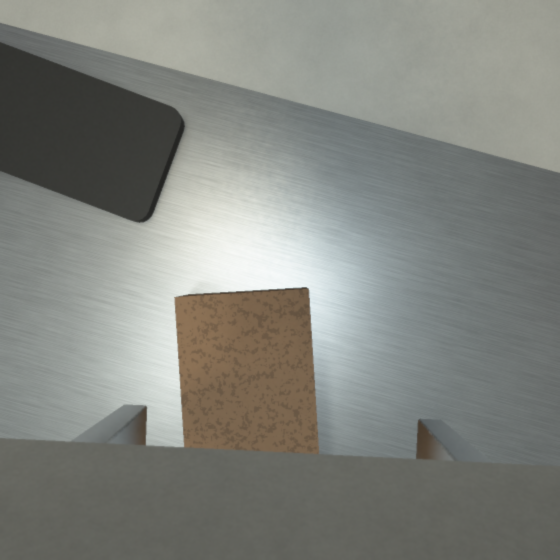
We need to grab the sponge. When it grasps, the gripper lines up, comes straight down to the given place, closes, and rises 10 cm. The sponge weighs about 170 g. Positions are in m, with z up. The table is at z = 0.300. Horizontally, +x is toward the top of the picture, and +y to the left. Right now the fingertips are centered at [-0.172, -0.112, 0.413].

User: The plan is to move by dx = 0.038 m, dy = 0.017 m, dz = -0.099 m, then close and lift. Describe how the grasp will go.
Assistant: It's held firmly, and lifts cleanly.

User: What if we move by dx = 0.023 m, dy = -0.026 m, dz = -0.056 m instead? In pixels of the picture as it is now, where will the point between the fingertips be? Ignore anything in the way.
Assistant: [341, 341]

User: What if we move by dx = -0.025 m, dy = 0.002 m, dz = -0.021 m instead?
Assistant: [276, 487]
